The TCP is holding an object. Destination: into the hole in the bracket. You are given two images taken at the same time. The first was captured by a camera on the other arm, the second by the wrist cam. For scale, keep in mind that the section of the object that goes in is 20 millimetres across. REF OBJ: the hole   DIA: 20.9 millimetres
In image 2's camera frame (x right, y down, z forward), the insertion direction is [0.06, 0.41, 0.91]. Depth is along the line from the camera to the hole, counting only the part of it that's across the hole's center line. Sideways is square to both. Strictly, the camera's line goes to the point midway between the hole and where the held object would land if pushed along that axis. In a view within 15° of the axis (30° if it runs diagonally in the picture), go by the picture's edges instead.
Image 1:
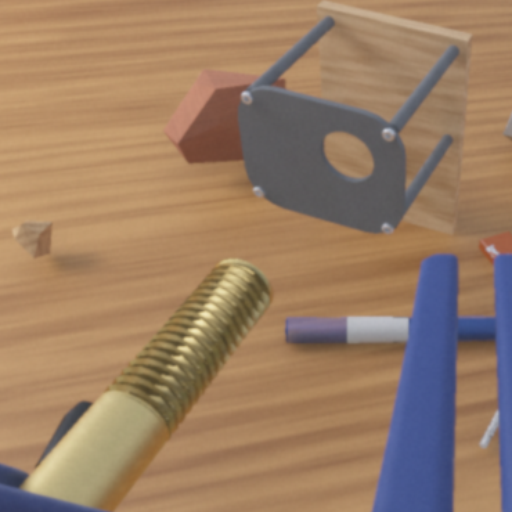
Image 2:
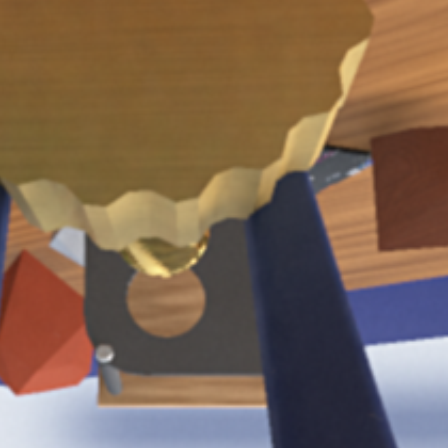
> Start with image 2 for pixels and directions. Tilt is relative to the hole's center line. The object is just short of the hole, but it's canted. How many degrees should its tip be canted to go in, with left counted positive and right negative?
+2°

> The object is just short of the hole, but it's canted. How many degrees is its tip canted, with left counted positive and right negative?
-2°

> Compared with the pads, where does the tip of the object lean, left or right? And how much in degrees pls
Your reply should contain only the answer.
Right, 3°

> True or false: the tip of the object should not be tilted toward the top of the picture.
True

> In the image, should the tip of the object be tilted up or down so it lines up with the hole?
down

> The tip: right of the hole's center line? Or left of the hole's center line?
Left

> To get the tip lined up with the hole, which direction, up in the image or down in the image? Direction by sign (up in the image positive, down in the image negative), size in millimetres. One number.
2

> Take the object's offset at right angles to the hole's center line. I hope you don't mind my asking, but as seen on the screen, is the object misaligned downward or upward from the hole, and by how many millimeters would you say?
Downward, 2 mm
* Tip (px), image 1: [244, 283]
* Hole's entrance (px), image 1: [346, 157]
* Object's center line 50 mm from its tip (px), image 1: [145, 404]
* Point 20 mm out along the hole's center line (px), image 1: [321, 188]
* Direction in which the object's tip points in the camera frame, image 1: [0.31, -0.60, 0.74]
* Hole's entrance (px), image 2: [165, 297]
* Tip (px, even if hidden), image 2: [160, 228]
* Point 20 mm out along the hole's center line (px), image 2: [166, 279]
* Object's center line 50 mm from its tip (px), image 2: [151, 155]
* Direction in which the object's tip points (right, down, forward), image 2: [0.08, 0.36, 0.93]
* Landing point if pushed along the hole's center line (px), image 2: [161, 304]
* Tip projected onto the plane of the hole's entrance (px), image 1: [350, 153]
